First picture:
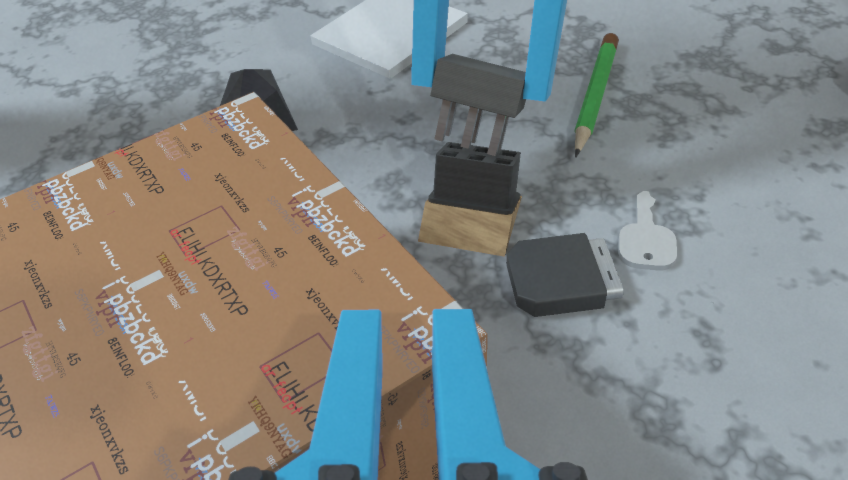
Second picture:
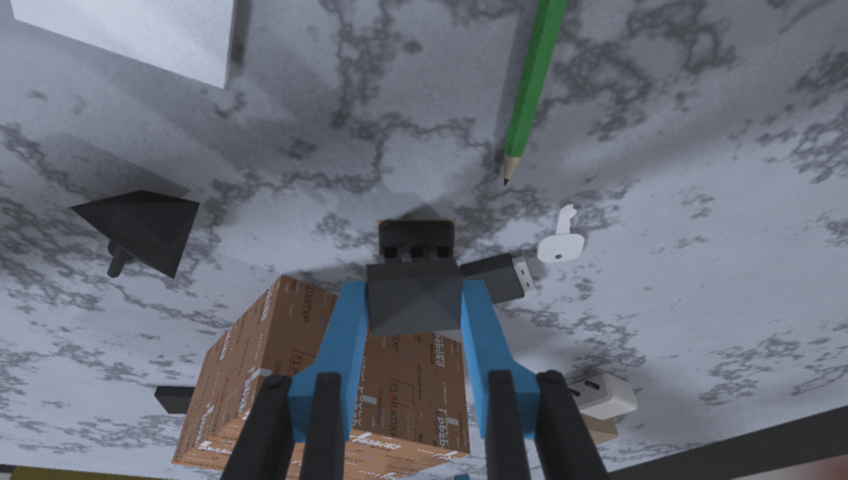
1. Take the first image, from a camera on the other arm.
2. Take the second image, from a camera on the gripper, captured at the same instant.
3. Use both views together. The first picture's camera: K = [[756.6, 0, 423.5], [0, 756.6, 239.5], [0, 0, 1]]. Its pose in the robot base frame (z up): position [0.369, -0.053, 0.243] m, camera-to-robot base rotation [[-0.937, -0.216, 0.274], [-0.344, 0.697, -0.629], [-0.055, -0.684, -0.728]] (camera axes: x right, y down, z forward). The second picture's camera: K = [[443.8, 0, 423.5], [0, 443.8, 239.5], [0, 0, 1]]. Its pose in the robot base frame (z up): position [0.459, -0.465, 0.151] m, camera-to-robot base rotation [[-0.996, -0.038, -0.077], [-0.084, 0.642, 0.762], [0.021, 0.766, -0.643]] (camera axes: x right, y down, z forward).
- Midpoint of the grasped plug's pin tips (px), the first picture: (468, 144)
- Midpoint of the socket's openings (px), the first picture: (479, 153)
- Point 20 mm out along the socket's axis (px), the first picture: (483, 108)
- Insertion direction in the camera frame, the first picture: [-0.06, 0.91, 0.41]
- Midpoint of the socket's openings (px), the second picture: (417, 264)
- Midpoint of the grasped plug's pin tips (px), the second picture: (406, 268)
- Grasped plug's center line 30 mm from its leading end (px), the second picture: (414, 301)
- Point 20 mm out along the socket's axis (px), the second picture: (417, 287)
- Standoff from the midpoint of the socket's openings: 3.7 mm
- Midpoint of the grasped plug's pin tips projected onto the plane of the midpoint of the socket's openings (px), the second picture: (406, 264)
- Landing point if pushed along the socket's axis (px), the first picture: (467, 152)

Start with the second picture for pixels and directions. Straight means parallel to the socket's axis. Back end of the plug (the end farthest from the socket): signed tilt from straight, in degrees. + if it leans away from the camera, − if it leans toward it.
-4°

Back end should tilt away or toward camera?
away

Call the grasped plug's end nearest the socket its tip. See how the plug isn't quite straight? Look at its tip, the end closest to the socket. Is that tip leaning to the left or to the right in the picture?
Left

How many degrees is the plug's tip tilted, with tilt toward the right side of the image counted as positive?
-7°

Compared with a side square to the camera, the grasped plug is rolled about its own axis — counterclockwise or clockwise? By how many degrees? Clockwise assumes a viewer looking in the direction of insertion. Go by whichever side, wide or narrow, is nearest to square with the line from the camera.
Clockwise, 12°
